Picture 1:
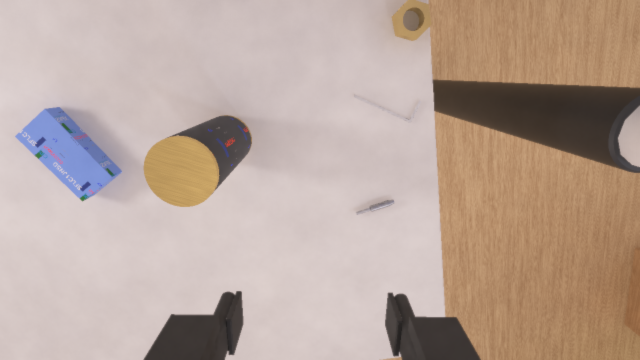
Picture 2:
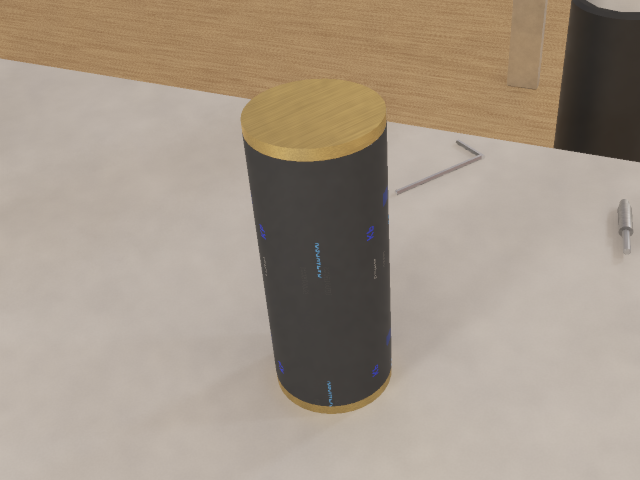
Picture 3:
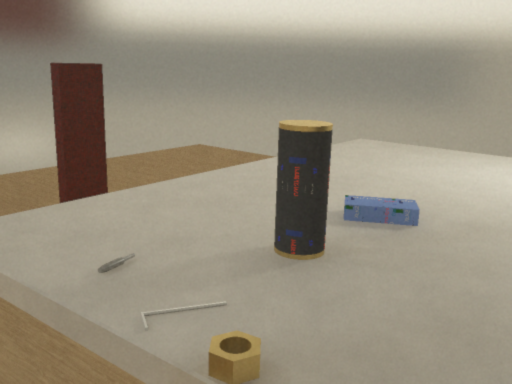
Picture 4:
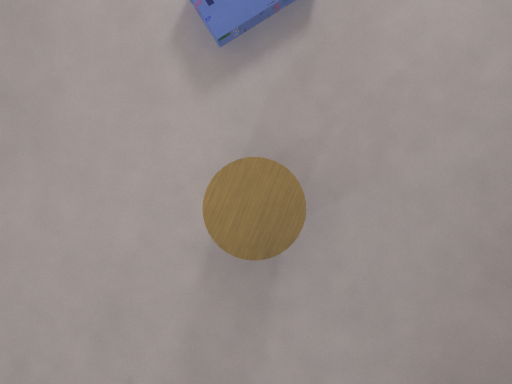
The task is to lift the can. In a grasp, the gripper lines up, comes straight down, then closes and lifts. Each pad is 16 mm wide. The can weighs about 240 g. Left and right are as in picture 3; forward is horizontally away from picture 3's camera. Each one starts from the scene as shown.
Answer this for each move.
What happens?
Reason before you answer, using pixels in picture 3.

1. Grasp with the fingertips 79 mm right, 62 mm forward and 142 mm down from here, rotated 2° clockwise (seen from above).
Open fingertips: [273, 147] and [314, 143]
Their height above the table: 109 mm
Way in: clear.
The fingers overlap it by 25 mm from their tips.
Width at the pads: 50 mm
Once gripped, the pads press on it about 20° from head-on.
Weight: about 240 g
Center of mass: [302, 188], 15 mm horizontally from the middle of where it's gripped
The pads can hold that.
Answer: It's held firmly, and lifts cleanly.

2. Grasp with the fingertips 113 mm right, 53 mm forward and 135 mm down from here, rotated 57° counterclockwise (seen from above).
Open fingertips: [321, 136] and [339, 145]
Their height above the table: 117 mm
Way in: clear.
The fingers overlap it by 17 mm from their tips.
They meet a corner or a slope.
That's too steep for friction to hold.
Answer: It slips out as the fingers close.

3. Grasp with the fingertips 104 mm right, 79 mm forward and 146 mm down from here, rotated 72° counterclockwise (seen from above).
Open fingertips: [303, 142] and [332, 151]
Their height above the table: 106 mm
Way in: a finger hits the can at [327, 123].
Answer: A finger hits the can on the way in.

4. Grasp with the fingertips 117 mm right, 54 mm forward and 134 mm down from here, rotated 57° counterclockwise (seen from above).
Open fingertips: [325, 135] and [342, 145]
Their height above the table: 117 mm
Way in: clear.
The fingers overlap it by 17 mm from their tips.
They meet a corner or a slope.
That's too steep for friction to hold.
Answer: It slips out as the fingers close.

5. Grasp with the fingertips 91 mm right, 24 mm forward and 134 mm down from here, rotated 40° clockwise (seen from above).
Open fingertips: [279, 143] and [341, 144]
Their height above the table: 117 mm
Way in: clear.
The fingers overlap it by 17 mm from their tips.
They meet a corner or a slope.
That's too steep for friction to hold.
Answer: It slips out as the fingers close.
